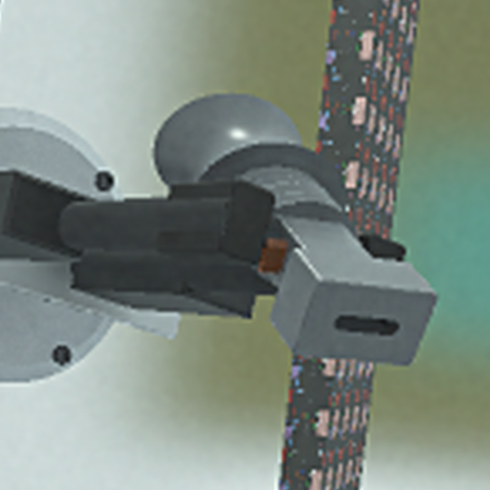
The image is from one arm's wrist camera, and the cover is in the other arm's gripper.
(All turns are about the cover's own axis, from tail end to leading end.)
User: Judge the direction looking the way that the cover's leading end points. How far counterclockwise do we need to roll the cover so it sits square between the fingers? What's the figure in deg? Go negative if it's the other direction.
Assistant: 13
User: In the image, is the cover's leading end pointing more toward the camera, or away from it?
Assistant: toward
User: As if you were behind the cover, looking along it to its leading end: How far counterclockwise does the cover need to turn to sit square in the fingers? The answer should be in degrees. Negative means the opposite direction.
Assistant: 13
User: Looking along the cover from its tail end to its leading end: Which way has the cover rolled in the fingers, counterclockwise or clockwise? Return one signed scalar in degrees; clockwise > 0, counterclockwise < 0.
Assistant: 13
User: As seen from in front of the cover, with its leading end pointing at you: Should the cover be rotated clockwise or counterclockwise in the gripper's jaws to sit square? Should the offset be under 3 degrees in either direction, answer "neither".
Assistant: clockwise
